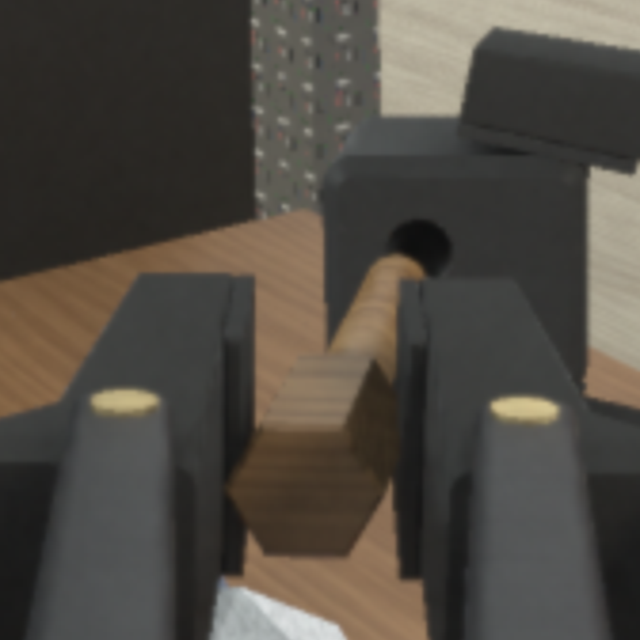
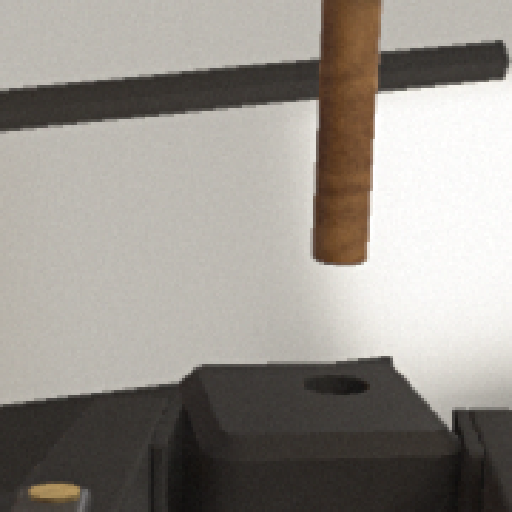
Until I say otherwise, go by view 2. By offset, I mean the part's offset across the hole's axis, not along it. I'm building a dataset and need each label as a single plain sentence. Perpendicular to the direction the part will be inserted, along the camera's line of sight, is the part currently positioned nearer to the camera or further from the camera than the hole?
It is positioned further from the camera.

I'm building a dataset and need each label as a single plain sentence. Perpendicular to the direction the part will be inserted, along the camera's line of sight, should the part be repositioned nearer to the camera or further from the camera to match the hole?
It should be repositioned nearer to the camera.

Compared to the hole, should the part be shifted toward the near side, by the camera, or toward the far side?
Toward the near side, 1.2 mm.
